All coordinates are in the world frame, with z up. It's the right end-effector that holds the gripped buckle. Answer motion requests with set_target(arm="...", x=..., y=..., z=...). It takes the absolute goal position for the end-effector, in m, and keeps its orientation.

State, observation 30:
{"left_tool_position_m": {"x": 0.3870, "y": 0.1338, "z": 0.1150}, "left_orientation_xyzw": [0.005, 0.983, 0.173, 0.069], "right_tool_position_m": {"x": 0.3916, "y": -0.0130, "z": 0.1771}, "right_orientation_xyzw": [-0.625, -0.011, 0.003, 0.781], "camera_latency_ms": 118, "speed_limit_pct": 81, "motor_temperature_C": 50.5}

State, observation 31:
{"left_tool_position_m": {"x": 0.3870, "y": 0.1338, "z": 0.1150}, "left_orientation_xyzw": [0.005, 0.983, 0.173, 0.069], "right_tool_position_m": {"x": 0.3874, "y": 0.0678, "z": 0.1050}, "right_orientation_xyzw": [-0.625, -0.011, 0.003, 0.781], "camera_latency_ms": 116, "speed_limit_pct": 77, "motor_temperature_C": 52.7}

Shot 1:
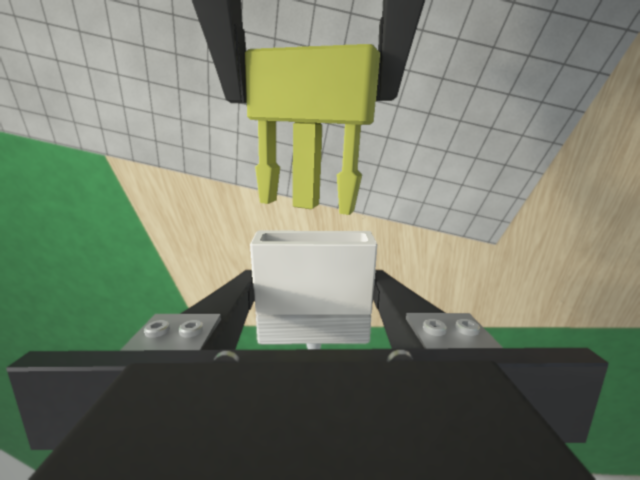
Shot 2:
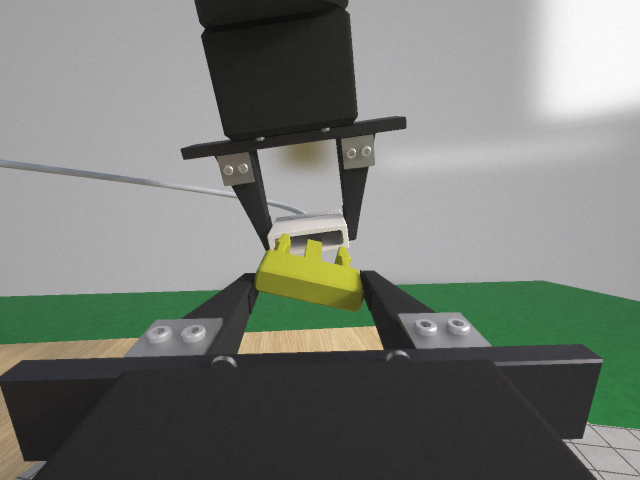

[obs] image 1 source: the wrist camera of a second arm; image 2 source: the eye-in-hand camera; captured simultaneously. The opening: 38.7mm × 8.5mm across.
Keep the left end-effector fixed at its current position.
set_target(arm="left", x=0.3870, y=0.1338, z=0.1150)
